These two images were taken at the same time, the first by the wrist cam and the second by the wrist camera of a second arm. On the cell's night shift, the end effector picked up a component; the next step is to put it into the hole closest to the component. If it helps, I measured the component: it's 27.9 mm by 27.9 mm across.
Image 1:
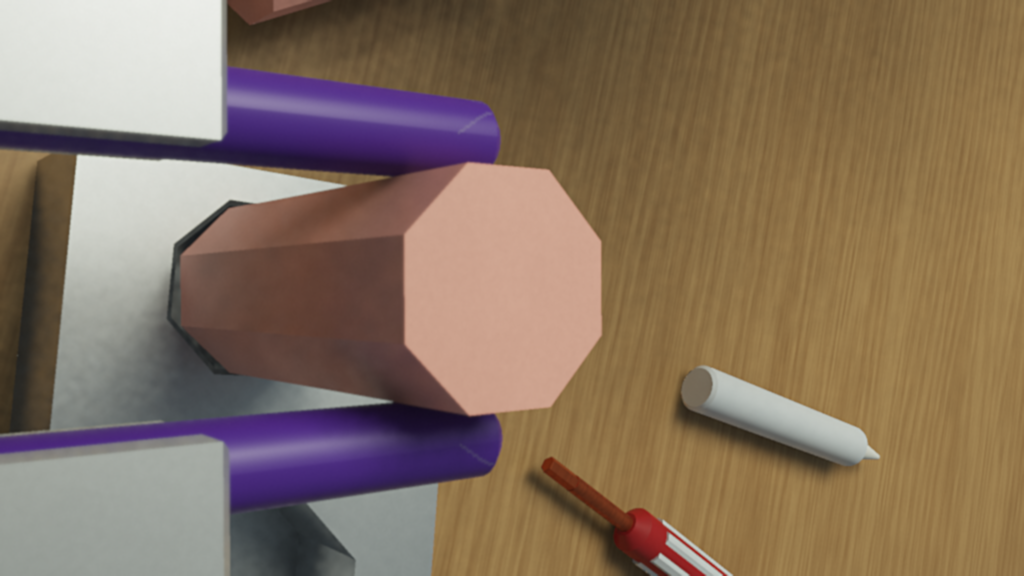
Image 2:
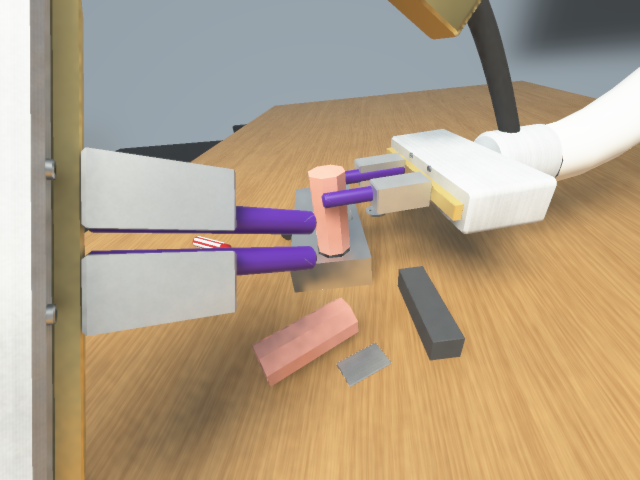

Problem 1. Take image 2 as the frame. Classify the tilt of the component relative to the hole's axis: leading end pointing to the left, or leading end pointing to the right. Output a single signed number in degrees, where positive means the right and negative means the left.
0.0

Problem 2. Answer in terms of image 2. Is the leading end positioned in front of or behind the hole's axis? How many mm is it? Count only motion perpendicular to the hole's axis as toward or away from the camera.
Behind, 0.1 mm

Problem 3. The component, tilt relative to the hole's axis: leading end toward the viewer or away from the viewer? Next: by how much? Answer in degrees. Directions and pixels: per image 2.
0.0°
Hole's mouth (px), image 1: (256, 289)
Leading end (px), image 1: (261, 290)
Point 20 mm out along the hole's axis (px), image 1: (306, 289)
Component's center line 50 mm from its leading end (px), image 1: (411, 289)
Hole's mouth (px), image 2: (333, 247)
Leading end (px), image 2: (333, 245)
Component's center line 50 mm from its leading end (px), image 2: (328, 196)
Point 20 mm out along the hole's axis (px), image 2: (332, 229)
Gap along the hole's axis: 2.1 mm
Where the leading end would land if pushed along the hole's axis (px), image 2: (333, 247)
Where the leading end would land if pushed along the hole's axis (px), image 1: (256, 290)

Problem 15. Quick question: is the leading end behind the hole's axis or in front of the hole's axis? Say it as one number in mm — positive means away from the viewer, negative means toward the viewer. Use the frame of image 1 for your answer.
0.0
